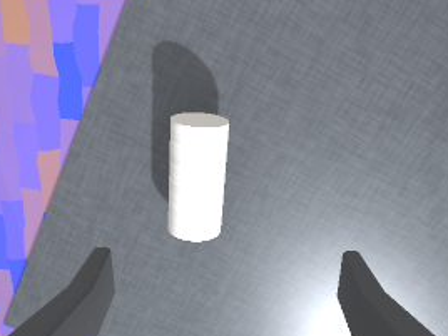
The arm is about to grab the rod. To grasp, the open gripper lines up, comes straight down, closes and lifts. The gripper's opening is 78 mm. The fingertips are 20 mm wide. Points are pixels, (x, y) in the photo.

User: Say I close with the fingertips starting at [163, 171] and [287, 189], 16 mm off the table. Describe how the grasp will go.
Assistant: It's held firmly, and lifts cleanly.
